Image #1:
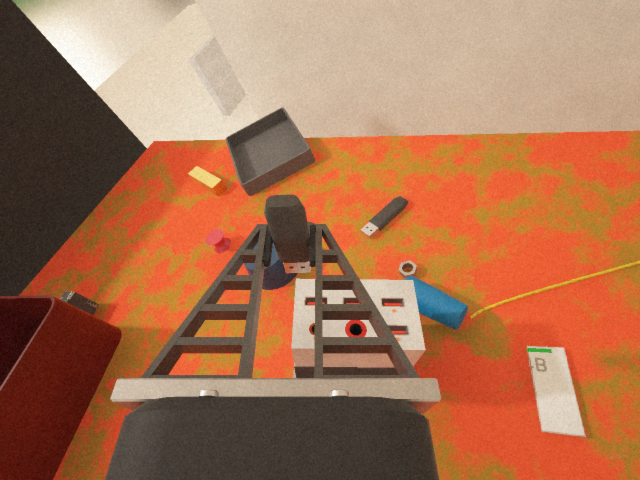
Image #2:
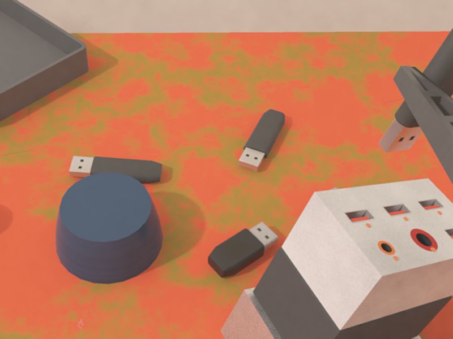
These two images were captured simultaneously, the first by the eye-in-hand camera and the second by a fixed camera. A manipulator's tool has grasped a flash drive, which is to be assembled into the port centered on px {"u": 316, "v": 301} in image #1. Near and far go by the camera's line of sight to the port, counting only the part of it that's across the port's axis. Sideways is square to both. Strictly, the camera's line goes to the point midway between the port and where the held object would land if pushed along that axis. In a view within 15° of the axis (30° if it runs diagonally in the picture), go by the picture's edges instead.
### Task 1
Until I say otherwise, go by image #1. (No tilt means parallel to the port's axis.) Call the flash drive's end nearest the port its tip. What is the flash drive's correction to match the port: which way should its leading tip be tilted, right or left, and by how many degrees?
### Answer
Left, 4 degrees

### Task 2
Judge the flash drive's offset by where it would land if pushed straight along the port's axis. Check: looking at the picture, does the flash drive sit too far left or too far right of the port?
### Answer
Too far left

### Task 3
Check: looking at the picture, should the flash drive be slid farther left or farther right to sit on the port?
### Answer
Farther right

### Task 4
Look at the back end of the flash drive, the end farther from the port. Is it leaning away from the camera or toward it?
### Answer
Toward it

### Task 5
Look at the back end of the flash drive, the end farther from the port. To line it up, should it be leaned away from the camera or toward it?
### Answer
Away

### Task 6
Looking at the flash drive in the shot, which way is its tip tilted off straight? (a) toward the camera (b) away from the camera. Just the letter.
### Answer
b
